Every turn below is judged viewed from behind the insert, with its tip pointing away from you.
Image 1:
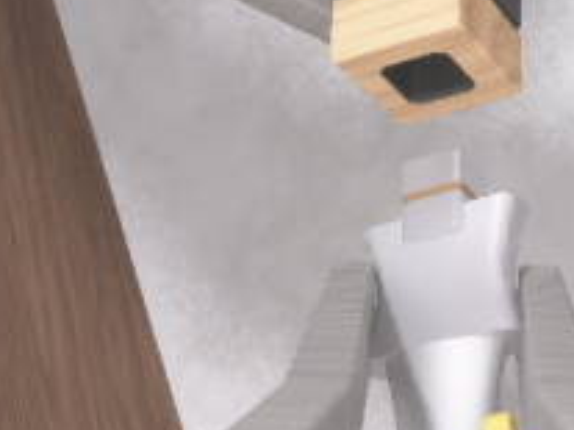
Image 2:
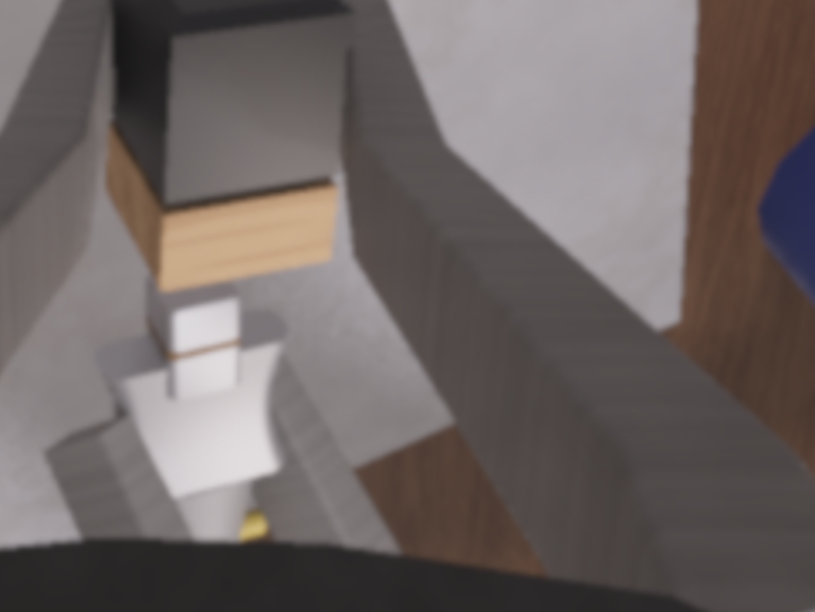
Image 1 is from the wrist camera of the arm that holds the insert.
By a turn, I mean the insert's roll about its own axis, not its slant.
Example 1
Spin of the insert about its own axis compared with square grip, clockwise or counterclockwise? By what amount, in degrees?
28° counterclockwise
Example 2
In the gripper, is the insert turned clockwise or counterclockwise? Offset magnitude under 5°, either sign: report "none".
counterclockwise
